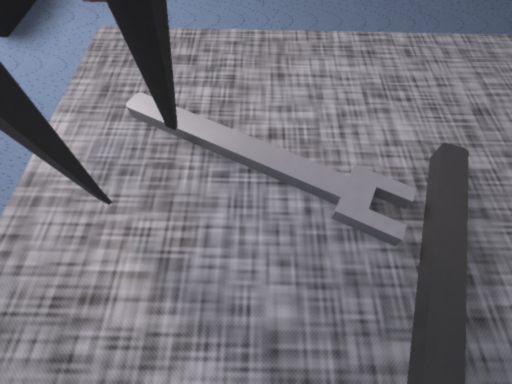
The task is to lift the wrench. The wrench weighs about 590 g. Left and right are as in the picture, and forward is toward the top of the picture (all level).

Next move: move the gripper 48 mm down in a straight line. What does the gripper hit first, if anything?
The table
